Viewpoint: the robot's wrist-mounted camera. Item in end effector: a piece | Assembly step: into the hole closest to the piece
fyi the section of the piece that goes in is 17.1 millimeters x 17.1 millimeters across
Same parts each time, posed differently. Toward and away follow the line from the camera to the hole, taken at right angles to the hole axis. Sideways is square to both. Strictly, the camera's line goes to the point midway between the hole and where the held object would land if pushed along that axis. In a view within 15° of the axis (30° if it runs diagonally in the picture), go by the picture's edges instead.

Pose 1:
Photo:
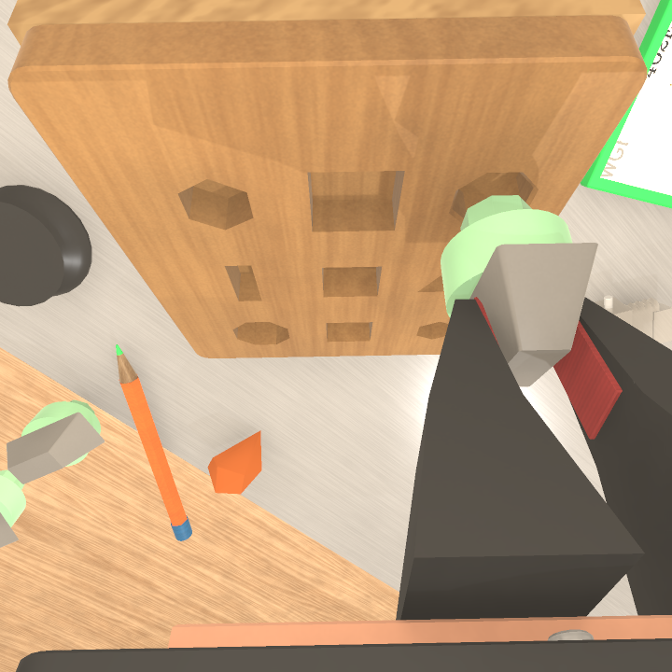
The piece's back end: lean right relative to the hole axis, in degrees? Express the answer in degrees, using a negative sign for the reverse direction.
0
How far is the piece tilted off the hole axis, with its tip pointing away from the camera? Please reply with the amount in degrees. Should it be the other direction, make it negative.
0
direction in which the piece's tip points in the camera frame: [-0.02, -0.91, 0.41]

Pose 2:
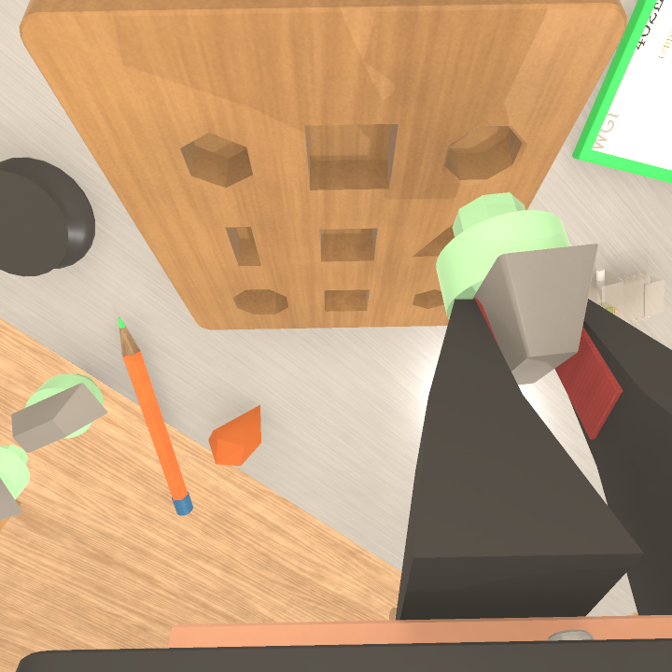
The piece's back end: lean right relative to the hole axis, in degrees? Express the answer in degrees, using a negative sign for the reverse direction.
4
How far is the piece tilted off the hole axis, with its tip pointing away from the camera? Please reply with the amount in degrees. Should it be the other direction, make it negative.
-5
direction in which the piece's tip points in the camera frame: [-0.12, -0.92, 0.36]

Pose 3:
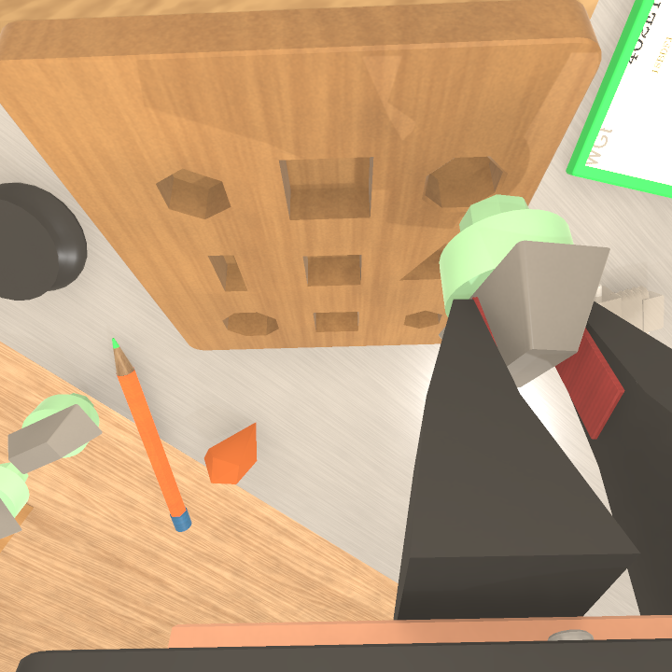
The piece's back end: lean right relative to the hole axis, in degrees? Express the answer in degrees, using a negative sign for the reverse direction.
0
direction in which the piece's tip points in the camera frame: [-0.02, -0.91, 0.41]

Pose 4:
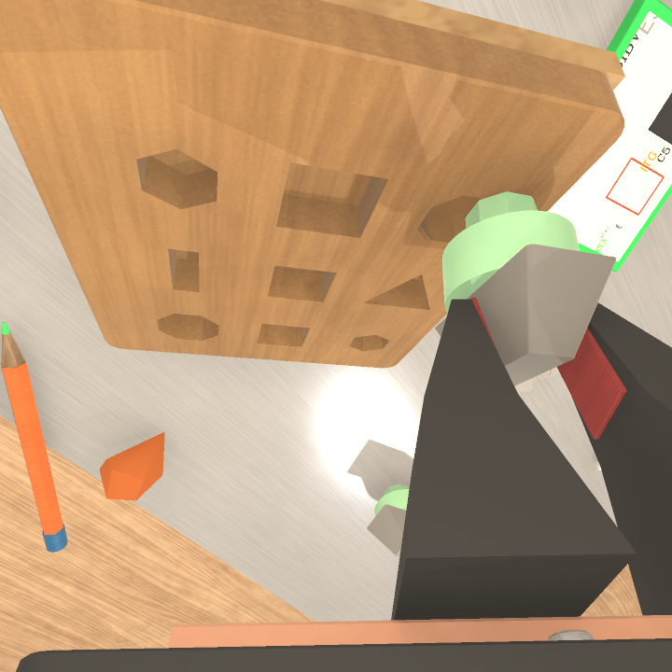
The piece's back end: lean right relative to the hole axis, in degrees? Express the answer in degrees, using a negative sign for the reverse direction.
-4
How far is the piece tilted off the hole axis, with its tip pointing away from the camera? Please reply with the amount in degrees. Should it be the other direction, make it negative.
-2
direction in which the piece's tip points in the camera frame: [0.03, -0.93, 0.37]

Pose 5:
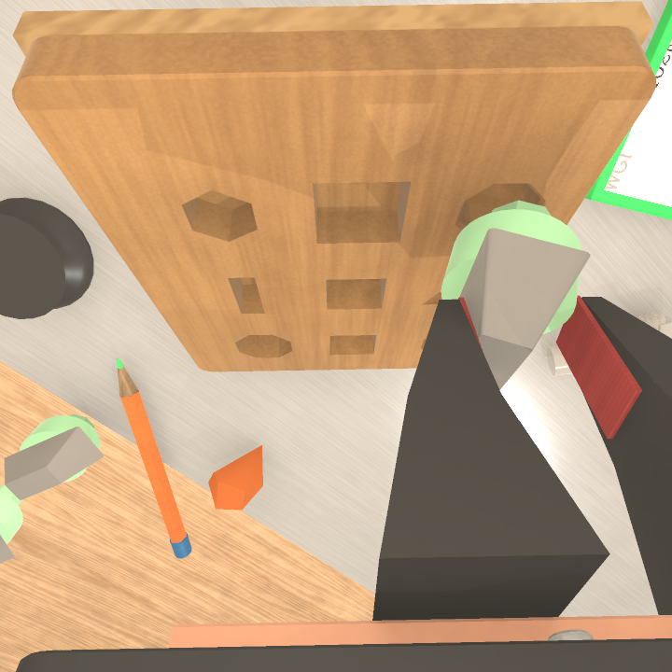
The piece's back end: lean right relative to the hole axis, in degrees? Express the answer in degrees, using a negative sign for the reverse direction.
-17
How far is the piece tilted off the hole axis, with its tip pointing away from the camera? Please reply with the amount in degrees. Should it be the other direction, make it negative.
10
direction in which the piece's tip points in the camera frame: [0.33, -0.84, 0.44]
